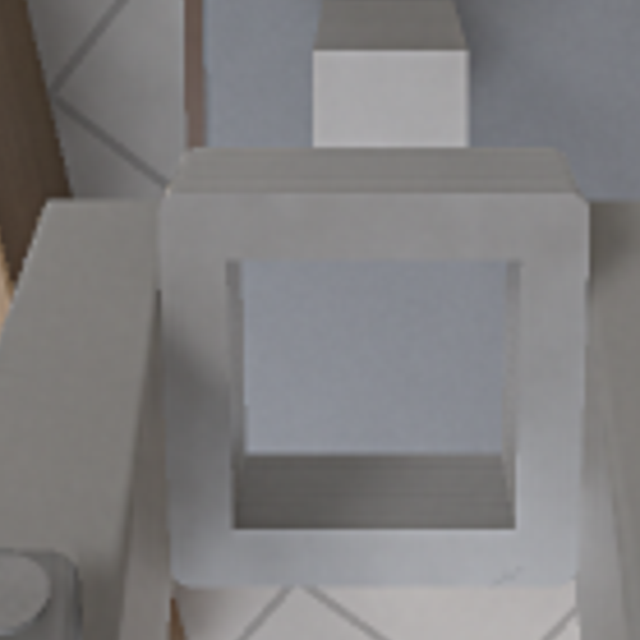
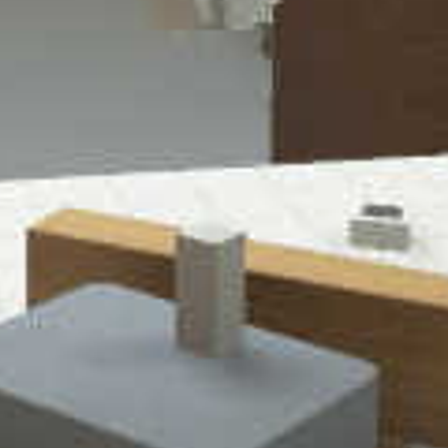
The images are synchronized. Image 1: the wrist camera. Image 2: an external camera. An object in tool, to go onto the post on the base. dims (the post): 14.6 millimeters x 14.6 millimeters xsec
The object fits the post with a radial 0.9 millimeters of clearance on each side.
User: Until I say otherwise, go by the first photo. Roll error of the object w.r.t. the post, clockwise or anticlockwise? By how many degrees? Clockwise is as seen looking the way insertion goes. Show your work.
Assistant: Across its leading end, its midline runs from (184, 332) to (563, 332)
Matched to the post, that would run from (184, 332) to (563, 332)
So it's rolled about 0°
Answer: 0 degrees
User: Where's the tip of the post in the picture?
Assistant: (390, 125)
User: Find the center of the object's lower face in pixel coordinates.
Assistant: (373, 332)
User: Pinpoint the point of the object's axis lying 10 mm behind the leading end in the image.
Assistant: (373, 386)
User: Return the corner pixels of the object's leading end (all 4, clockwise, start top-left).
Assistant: (179, 146), (568, 146), (557, 506), (190, 506)
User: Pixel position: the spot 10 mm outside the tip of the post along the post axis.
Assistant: (391, 147)
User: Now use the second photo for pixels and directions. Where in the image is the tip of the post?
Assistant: (210, 232)
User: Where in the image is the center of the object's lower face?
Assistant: (216, 20)
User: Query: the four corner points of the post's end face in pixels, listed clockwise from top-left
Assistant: (175, 233), (205, 220), (245, 231), (216, 244)
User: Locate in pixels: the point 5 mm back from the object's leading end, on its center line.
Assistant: (216, 3)
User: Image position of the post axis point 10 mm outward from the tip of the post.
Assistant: (211, 199)
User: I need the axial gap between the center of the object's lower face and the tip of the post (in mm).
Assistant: 63.3
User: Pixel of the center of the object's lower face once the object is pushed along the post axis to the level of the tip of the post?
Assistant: (213, 230)
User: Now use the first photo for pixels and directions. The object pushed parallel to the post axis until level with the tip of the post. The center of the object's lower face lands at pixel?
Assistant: (373, 125)
